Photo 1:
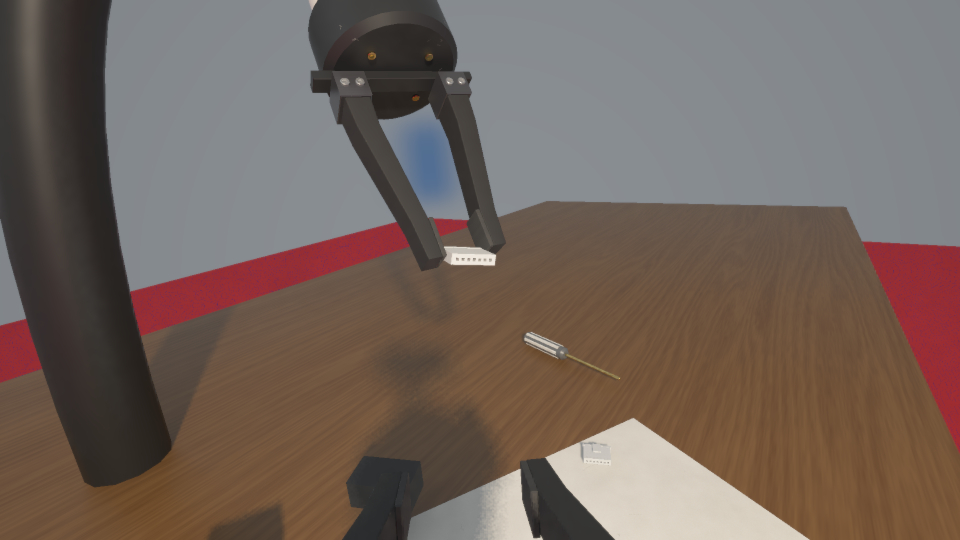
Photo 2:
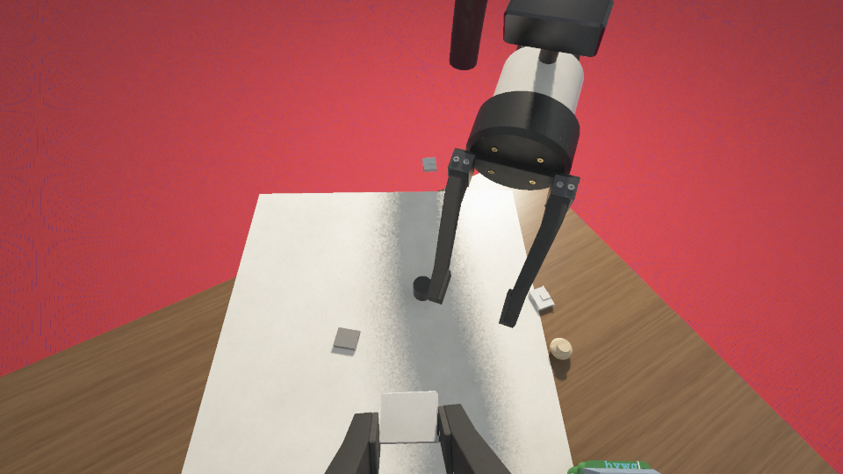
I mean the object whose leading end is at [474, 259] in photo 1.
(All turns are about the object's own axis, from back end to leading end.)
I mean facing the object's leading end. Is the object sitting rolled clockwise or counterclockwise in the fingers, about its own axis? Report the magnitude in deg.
12° clockwise
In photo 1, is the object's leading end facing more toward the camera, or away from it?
toward
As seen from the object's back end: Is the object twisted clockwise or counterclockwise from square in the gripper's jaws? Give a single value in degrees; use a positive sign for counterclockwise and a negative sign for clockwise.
+12
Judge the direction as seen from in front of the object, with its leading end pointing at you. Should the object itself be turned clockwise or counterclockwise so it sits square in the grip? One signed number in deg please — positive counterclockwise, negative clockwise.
+12
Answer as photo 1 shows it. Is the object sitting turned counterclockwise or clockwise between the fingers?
clockwise
